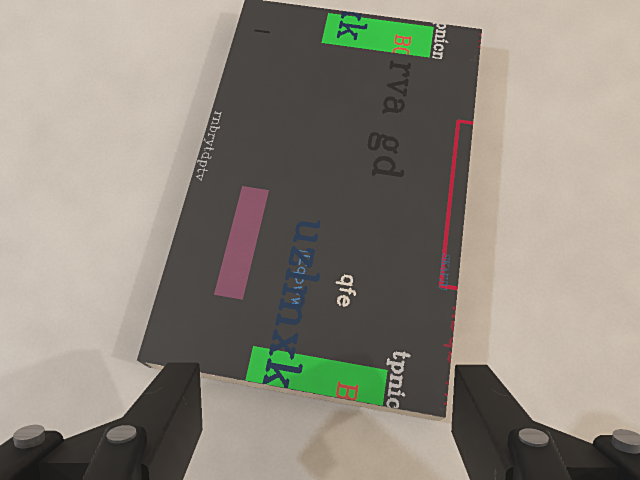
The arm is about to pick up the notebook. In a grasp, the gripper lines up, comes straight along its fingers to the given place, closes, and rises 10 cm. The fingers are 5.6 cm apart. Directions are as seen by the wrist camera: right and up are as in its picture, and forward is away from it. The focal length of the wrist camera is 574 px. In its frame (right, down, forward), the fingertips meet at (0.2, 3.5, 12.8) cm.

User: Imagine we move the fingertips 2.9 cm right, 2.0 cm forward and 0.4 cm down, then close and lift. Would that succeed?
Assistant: No

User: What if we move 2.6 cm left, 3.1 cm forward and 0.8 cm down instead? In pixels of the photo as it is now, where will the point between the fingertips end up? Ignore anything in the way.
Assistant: (230, 397)

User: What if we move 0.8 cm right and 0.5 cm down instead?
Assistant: (360, 421)

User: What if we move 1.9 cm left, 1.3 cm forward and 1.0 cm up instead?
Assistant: (250, 342)

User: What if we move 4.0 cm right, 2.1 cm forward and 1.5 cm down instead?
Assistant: (481, 431)

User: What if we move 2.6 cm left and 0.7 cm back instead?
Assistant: (203, 407)
